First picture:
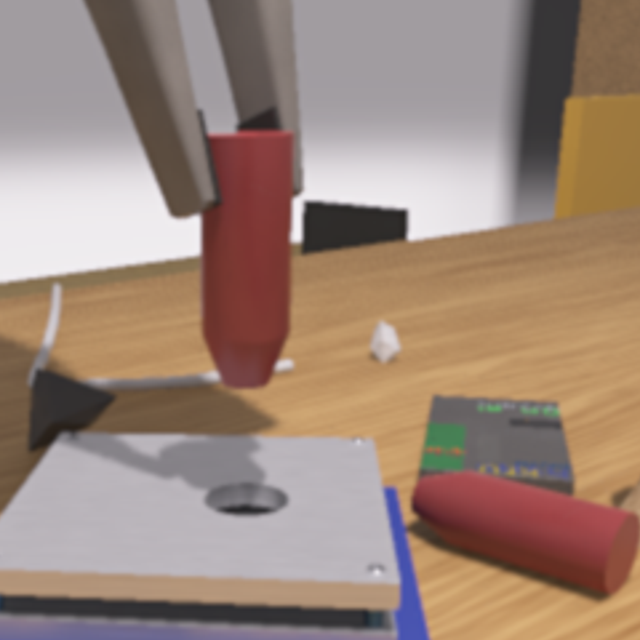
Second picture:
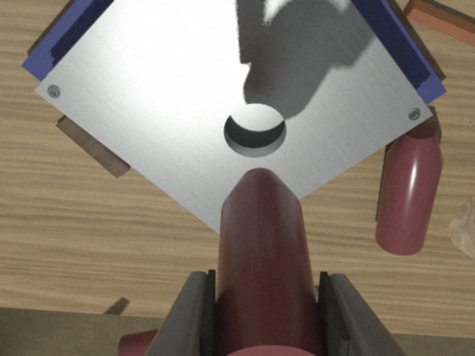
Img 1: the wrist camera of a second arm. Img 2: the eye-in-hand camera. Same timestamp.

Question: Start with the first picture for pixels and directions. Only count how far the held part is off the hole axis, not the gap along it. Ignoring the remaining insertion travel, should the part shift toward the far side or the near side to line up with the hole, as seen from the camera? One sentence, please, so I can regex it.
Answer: It should shift toward the near side.
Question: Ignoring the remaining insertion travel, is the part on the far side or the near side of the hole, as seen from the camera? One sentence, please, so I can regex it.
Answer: It is on the far side.
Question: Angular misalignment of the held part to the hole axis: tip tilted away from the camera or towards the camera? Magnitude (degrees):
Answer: 0°
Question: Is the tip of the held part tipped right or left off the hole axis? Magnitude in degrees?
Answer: 0°
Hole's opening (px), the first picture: (246, 498)
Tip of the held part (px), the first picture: (245, 382)
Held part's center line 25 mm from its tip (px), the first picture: (245, 295)
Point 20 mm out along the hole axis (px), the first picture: (246, 435)
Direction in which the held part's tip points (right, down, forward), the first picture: [0.02, 0.94, 0.34]
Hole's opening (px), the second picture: (254, 131)
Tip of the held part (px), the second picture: (259, 183)
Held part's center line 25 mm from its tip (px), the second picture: (262, 236)
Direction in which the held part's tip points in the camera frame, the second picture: [0.01, -0.61, 0.79]
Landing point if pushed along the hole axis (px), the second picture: (257, 129)
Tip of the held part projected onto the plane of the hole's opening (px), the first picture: (245, 497)
